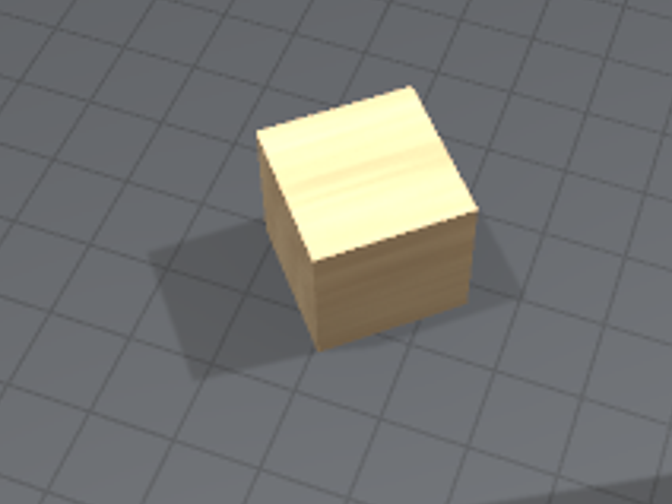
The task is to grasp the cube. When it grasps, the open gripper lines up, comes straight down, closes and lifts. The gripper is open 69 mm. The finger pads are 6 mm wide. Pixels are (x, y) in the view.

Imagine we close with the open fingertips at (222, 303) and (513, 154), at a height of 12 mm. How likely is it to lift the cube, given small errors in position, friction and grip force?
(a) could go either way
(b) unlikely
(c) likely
c
